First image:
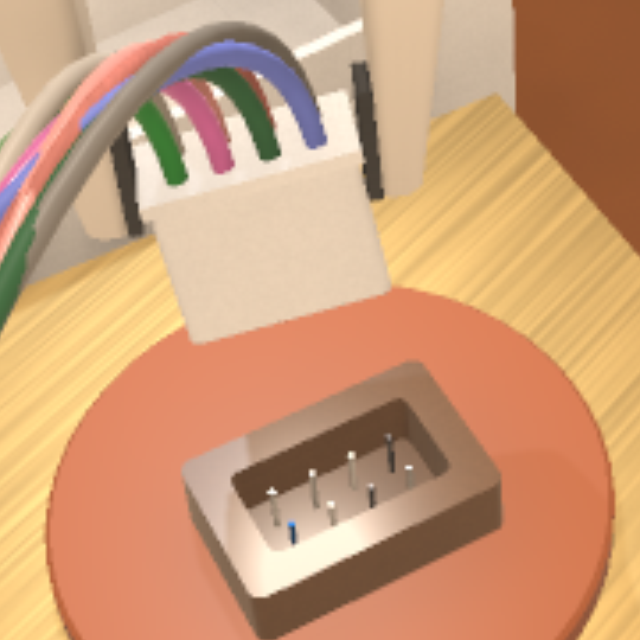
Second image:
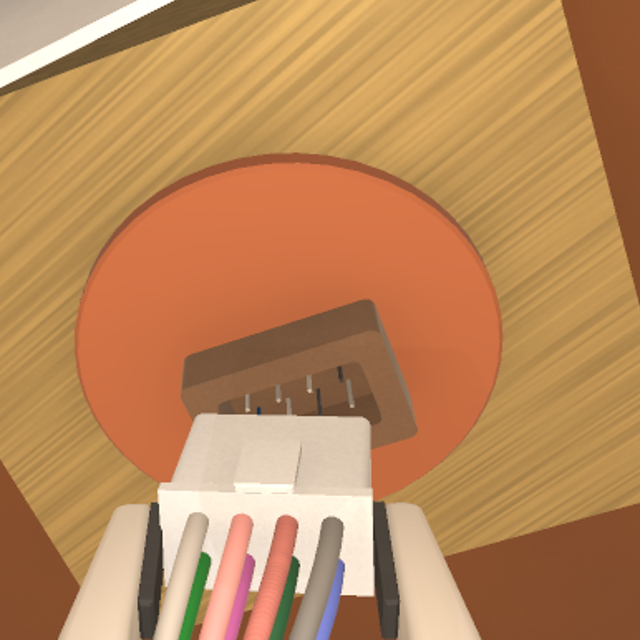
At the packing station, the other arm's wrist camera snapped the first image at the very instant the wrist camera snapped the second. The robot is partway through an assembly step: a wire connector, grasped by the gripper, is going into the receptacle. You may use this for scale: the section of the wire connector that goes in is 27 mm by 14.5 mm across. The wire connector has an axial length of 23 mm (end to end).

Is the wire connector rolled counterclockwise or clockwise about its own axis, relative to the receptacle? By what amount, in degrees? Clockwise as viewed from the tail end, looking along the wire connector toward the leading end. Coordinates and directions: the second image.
Clockwise, 18°
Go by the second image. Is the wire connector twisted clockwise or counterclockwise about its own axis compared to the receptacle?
Clockwise
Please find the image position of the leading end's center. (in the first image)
(286, 287)
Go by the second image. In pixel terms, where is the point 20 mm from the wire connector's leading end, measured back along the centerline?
(268, 531)
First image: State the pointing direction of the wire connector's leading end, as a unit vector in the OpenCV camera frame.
[0.20, 0.85, 0.49]
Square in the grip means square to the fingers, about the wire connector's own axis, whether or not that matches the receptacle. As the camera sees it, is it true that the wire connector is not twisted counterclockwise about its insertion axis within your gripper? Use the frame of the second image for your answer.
No
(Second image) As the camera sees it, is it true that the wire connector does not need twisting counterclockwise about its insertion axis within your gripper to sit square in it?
Yes
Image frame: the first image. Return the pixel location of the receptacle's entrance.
(340, 472)
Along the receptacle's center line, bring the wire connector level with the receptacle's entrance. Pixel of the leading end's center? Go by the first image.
(303, 409)
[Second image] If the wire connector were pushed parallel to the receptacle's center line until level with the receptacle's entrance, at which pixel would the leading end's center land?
(278, 360)
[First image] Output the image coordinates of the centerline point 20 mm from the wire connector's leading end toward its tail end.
(250, 165)
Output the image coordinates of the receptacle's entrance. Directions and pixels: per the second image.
(300, 413)
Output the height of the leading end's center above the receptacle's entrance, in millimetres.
25.3 mm
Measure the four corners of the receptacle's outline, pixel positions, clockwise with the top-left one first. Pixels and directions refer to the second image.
(215, 404), (358, 359), (384, 422), (244, 463)
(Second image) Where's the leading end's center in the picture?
(282, 457)
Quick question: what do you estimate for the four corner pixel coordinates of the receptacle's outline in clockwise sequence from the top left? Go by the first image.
(227, 476), (402, 395), (453, 469), (273, 555)
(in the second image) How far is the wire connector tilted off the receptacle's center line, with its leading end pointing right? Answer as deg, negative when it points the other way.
+7
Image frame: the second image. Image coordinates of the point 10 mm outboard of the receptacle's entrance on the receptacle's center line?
(302, 450)
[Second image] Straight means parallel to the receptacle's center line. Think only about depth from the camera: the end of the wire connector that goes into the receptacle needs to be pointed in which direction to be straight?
Toward the camera
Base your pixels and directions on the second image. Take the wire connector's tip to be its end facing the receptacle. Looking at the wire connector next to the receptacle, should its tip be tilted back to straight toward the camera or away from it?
Its tip should be tilted back toward the camera.
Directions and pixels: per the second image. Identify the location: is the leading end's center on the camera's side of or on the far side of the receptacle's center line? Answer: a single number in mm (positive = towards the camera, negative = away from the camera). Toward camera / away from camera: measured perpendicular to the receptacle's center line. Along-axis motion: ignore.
+11.9
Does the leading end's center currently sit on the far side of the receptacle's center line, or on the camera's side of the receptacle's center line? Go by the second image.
Camera's side
